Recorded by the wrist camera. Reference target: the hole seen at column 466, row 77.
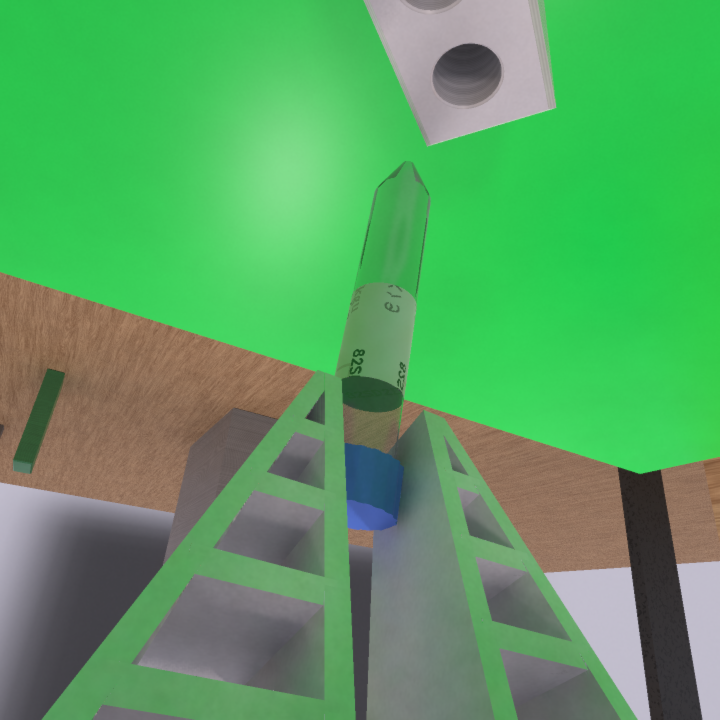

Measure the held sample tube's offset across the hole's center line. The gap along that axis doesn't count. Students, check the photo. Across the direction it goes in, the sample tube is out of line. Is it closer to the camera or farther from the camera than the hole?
Farther
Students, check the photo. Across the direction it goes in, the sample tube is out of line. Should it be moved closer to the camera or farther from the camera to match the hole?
Closer
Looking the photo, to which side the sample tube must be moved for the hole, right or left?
Right
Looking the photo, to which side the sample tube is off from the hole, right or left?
Left
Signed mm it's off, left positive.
12.4 mm
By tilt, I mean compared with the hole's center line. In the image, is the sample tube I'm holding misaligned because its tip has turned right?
Yes
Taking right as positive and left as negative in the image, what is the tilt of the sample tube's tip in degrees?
4°
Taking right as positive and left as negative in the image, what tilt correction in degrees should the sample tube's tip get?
-4°
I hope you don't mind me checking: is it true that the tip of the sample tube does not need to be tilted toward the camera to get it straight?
No
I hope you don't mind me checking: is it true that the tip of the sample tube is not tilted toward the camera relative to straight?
Yes
